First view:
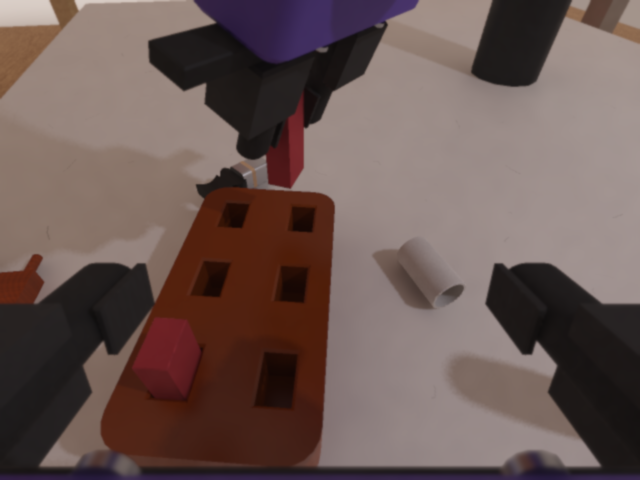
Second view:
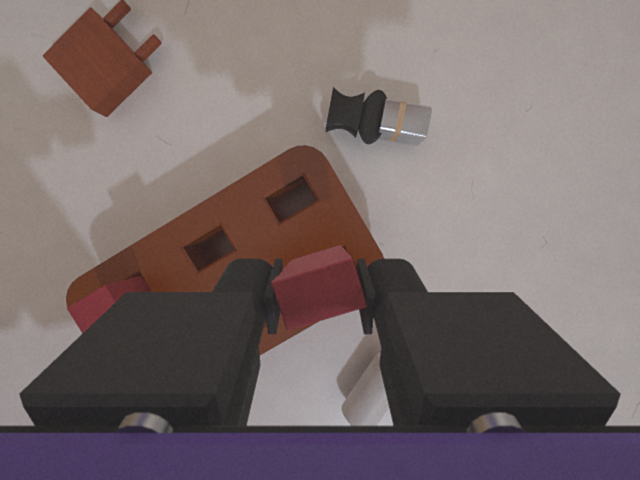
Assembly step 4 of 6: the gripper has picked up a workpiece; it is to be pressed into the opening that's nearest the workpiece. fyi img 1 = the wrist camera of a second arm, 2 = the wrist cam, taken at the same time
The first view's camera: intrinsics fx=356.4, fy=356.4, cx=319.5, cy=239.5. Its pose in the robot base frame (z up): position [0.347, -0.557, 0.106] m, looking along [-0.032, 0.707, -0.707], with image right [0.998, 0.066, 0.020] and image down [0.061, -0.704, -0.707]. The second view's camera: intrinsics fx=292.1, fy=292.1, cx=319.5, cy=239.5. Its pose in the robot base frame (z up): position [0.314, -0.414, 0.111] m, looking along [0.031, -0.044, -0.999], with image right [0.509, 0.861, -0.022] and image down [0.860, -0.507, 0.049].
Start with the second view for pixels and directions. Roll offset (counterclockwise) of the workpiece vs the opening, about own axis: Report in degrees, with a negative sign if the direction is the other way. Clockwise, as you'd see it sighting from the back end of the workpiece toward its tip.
-13.5
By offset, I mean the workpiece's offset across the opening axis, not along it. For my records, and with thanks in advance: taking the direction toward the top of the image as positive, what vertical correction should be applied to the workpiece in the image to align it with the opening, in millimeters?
-4.6 mm
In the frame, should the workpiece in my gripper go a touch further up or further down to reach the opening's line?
down
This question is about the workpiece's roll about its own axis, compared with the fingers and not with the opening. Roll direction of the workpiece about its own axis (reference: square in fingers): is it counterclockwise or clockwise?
Counterclockwise
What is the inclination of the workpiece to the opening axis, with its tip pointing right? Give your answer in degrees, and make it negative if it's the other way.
-0.7
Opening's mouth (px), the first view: (301, 217)
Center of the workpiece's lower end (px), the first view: (286, 176)
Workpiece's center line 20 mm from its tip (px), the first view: (284, 136)
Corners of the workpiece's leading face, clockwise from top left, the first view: (282, 164), (303, 168), (290, 189), (268, 184)
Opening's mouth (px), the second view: (332, 269)
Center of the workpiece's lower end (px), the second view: (320, 267)
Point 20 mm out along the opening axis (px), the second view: (333, 277)
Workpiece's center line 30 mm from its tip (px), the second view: (319, 285)
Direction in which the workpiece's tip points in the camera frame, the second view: [0.01, -0.05, 1.00]
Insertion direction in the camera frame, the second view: [0.02, -0.05, 1.00]
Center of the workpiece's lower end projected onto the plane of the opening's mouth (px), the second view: (321, 258)
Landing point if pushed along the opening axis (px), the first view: (288, 218)
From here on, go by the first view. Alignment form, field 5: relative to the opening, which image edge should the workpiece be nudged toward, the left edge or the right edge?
Right edge
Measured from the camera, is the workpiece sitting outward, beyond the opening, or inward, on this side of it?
Inward
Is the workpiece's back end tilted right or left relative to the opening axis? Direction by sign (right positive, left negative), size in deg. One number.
0.5
